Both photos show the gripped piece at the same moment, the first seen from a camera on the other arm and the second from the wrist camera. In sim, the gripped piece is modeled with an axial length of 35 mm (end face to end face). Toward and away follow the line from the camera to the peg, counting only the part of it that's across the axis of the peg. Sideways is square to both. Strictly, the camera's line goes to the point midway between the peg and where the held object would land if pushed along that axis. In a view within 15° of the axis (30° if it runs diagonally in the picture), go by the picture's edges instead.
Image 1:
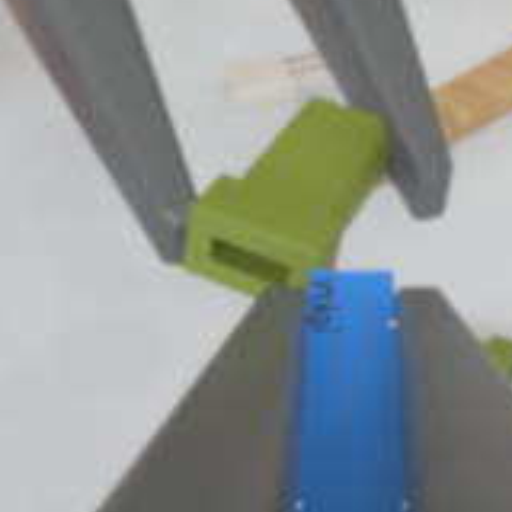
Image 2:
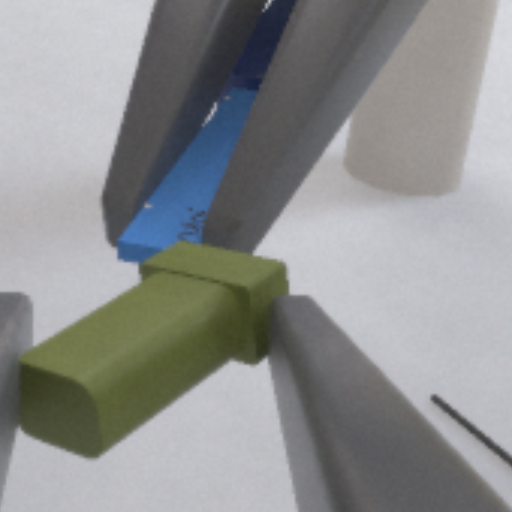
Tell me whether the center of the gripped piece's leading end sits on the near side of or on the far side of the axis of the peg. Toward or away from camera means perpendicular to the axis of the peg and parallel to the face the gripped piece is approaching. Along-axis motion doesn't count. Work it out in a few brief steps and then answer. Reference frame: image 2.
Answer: Image 2: leading end at (235, 287), peg at (152, 257)
Image 1: leading end at (249, 263), peg at (351, 281)
Let g be the gap along the axis, d the offset away from image 2's camera, and s the offset to the right in image 2
s ≈ 11.6 mm
In image 2 it looks -2.9 mm out along the axis: 0.59 g + 0.81 d - 0.05 s = -2.9
In image 1 it looks 2.3 mm out along the axis: 0.57 g - 0.74 d - 0.35 s = 2.3
Solving: g = 3.8 mm, d = -5.6 mm
Answer: near side

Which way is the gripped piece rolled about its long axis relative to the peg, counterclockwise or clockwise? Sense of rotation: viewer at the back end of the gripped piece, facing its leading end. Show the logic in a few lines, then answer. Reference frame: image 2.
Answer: Across its leading end, its midline runs from (230, 249) to (240, 324)
Matched to the peg, that would run from (237, 251) to (233, 322)
So it's rolled about 11° counterclockwise
Answer: counterclockwise

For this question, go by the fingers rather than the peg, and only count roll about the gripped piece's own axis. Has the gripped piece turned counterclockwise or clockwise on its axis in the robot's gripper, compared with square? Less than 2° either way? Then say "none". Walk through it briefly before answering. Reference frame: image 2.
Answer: Across its leading end, its midline runs from (230, 249) to (240, 324)
Square in the fingers, that would run from (237, 251) to (233, 322)
So it's rolled about 10° counterclockwise
Answer: counterclockwise

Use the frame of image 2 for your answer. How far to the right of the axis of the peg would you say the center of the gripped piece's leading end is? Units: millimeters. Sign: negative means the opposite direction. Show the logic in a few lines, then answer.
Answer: Leading end at (235, 287), peg at (152, 257)
Gap along the axis ≈ 3.7 mm
Pushed straight on, it lands at (243, 273)
Its miss has a component of 85.6 px right
Scale that way ≈ 7.35 px/mm
Offset = 85.6 / 7.35 = 11.6 mm
Answer: +11.6
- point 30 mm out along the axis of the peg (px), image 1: (351, 161)
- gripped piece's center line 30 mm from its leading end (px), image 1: (335, 150)
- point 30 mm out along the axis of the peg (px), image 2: (67, 382)
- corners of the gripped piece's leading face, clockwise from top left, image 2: (178, 238), (287, 260), (296, 338), (187, 311)
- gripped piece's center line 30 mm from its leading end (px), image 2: (80, 390)
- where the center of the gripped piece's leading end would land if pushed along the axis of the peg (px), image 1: (247, 279)
